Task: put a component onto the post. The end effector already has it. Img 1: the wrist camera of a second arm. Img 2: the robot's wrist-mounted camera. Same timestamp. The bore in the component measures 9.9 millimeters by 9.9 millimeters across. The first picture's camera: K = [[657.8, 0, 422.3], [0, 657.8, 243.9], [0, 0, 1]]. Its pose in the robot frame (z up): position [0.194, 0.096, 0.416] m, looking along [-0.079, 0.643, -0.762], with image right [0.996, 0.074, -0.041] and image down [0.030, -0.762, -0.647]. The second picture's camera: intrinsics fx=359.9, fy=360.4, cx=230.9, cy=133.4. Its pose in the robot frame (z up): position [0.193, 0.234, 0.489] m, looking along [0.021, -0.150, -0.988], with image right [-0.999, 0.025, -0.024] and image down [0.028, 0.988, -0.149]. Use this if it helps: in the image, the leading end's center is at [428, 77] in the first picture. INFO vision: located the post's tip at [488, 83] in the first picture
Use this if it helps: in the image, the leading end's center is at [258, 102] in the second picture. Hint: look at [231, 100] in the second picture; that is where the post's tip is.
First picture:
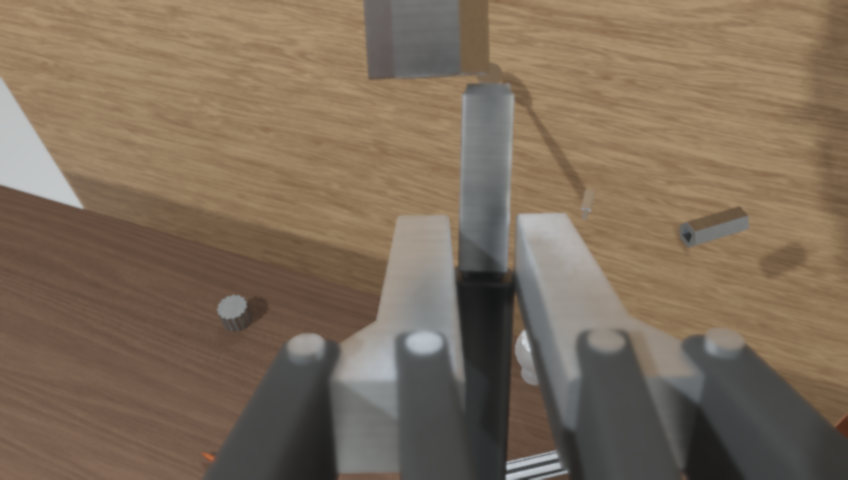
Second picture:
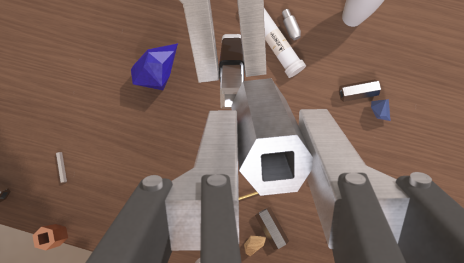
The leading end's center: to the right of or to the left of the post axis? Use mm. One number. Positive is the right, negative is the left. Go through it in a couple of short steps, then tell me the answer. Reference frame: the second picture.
Leading end at [258, 102], post at [231, 100]
Gap along the axis ≈ 1.0 mm
Pushed straight on, it lands at [258, 101]
Its miss has a component of 26.7 px to the right
Scale that way ≈ 2.39 px/mm
Offset = 26.7 / 2.39 = 11.2 mm
Answer: 11.2
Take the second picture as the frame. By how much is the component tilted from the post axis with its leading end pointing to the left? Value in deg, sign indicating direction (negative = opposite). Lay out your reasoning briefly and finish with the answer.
Leading end at [258, 102]
30 mm back along its center line: [268, 135]
If it were straight, that would be at [263, 135]
The difference has a component of 4.9 px to the right
At about 2.93 px/mm, that's 4.9 / 2.93 = 1.7 mm
Its rear end leans asin(1.7 / 30) = 3° that way, so its leading end points to the left
Answer: 3
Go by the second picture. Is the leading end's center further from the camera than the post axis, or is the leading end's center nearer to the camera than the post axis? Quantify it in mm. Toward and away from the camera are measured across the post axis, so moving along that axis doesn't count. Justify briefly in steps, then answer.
The second picture: leading end at [258, 102], post at [231, 100]
The first picture: leading end at [428, 77], post at [488, 83]
Let g be the gap along the axis, d the offset away from the second picture's camera, and s the offset to the right in the second picture
s ≈ 11.2 mm
In the second picture it looks 0.6 mm out along the axis: 0.38 g + 0.92 d - 0.09 s = 0.6
In the first picture it looks 1.0 mm out along the axis: 1.0 g = 1.0
Solving: g = 1.0 mm, d = 1.3 mm
Answer: Further, 1.3 mm
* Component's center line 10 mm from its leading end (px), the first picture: [426, 21]
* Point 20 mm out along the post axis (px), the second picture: [231, 120]
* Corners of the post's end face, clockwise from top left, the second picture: [221, 91], [240, 91], [240, 108], [222, 109]
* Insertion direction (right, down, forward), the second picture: [0.01, -0.46, 0.89]
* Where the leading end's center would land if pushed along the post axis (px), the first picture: [428, 82]
